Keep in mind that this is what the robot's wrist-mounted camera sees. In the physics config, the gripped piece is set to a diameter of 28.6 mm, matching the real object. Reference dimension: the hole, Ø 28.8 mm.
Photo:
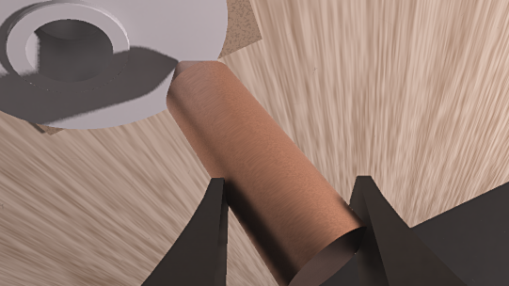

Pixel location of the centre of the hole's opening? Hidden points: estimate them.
(71, 52)
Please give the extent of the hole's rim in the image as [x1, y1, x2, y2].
[25, 19, 112, 82]
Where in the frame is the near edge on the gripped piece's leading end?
(181, 60)
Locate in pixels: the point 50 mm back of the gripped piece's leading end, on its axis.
(243, 148)
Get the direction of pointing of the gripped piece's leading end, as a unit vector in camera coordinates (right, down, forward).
[-0.53, -0.58, 0.62]
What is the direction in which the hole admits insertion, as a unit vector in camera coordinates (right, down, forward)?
[-0.34, -0.66, 0.67]
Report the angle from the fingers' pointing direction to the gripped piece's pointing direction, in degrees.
32°
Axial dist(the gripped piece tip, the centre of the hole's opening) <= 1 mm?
yes
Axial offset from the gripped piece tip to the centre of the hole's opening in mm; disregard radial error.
1 mm
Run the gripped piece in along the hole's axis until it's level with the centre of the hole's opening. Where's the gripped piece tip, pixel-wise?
(181, 65)
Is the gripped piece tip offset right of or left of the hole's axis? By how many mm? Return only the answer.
right, 39 mm
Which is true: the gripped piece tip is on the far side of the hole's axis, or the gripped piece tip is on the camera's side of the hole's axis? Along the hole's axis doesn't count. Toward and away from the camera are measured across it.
far side
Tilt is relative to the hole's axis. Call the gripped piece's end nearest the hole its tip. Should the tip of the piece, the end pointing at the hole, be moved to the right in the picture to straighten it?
Yes
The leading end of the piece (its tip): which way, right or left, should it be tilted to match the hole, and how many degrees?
Right, 12°
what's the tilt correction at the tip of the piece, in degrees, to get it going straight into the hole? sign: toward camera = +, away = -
+2°
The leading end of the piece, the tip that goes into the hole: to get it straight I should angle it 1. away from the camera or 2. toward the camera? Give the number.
2
